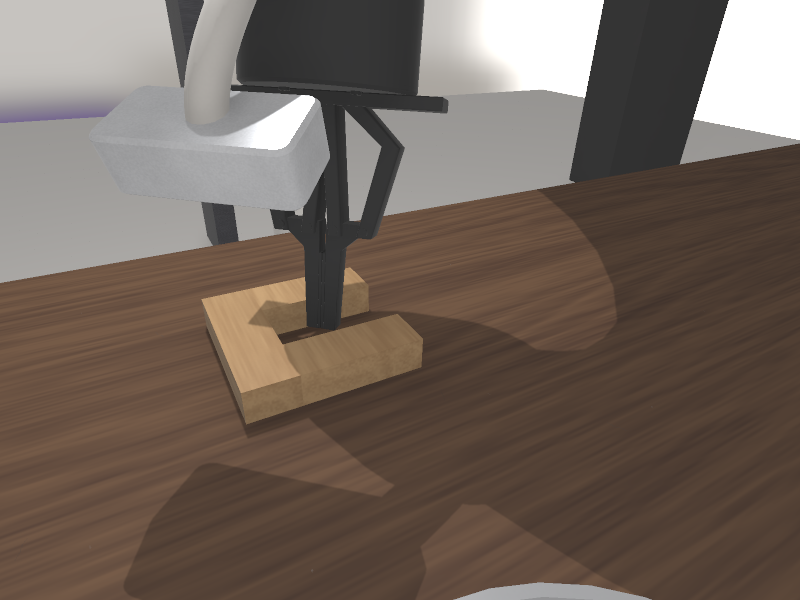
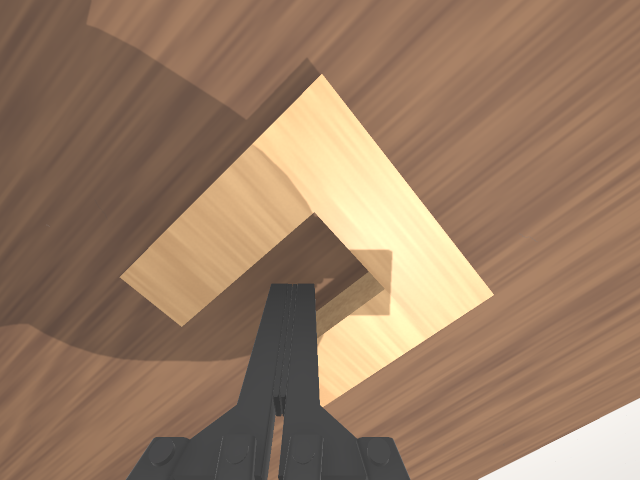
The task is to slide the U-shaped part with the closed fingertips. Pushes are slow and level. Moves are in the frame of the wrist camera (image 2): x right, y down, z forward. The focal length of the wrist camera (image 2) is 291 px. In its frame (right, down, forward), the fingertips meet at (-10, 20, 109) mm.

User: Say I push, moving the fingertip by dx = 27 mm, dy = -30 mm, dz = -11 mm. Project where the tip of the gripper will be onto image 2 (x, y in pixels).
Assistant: (369, 210)

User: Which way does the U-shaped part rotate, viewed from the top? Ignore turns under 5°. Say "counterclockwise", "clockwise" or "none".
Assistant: none

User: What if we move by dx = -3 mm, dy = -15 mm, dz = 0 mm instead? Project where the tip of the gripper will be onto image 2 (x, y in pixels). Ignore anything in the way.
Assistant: (285, 252)
